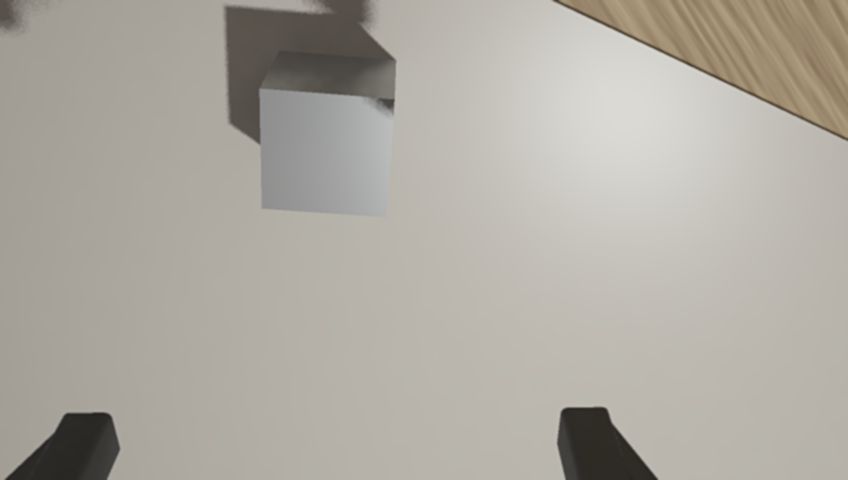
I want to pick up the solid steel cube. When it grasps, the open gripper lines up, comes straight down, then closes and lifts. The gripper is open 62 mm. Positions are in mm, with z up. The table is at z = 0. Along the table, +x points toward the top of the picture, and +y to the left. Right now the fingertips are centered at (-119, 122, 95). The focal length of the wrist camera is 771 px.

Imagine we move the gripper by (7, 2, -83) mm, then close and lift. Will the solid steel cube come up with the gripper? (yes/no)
yes
